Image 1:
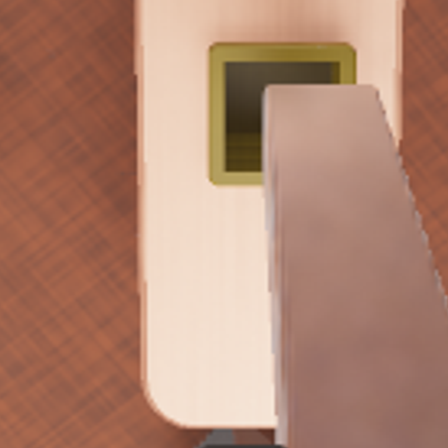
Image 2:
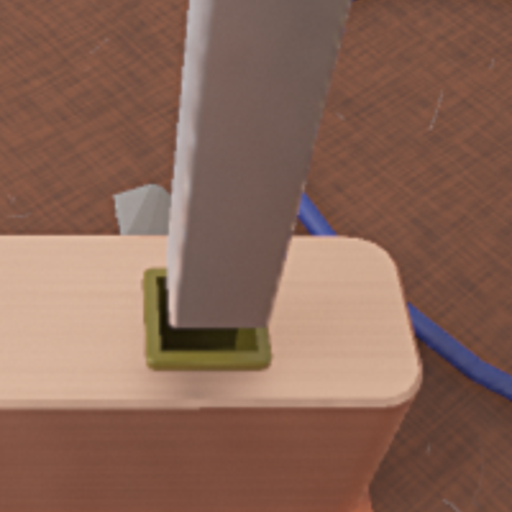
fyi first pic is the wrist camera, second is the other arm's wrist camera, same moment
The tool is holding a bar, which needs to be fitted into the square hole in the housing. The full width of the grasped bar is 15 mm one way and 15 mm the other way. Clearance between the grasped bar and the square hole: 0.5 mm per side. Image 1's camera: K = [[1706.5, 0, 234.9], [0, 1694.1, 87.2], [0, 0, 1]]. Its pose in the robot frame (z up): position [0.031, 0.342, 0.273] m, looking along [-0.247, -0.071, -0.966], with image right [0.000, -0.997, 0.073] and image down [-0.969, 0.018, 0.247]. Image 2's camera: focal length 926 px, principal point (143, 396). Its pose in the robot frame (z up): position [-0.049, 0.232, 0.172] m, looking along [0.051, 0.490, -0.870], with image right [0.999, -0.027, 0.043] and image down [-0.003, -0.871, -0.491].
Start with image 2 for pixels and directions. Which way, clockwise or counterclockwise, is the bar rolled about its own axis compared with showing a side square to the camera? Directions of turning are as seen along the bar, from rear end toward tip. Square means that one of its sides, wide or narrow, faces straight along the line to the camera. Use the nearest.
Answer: counterclockwise
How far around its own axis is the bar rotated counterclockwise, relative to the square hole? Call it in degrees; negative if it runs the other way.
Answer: 0.0
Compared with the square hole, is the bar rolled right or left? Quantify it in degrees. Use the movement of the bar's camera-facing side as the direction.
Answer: 0.0 deg
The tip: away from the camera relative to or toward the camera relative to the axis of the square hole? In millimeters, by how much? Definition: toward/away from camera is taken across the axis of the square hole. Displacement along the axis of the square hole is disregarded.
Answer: toward, 5 mm
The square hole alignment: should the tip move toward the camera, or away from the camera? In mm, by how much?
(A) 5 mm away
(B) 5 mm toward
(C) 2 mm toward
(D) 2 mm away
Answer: A
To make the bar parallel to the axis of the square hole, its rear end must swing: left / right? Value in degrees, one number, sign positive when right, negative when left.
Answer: 0.0
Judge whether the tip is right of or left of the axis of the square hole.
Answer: right
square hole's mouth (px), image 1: (281, 117)
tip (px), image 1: (320, 139)
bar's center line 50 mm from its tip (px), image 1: (344, 272)
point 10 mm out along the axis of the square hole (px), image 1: (283, 137)
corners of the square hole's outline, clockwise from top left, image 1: (223, 61), (340, 61), (338, 172), (224, 172)
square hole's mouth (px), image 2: (206, 312)
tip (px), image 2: (217, 288)
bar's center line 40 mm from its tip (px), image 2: (254, 65)
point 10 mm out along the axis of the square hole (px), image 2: (212, 272)
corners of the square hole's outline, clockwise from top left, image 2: (156, 276), (249, 276), (258, 351), (160, 351)
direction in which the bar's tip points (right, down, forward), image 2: [-0.04, 0.55, 0.83]
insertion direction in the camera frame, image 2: [-0.04, 0.55, 0.83]
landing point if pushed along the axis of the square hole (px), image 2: (209, 335)
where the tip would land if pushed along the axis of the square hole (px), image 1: (316, 115)
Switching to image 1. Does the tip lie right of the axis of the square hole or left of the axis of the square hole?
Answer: right
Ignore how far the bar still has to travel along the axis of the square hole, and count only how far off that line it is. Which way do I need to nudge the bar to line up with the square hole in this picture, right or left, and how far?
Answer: Left, 5 mm
